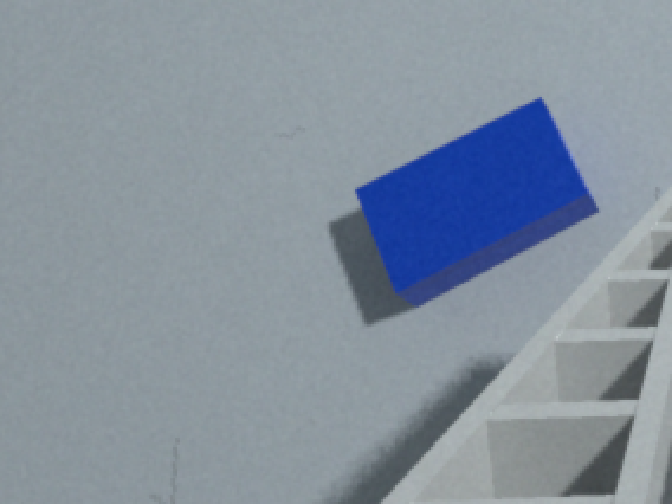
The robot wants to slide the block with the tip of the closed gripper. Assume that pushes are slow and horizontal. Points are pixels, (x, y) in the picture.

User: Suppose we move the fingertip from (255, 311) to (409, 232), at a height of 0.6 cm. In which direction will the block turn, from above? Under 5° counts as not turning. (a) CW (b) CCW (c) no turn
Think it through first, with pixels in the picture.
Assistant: In the picture, it goes mostly right.
The center of mass is at (479, 200).
The push's line passes through the center of mass.
Pushing right, through the center of mass, slides it with almost no turn.
Answer: c
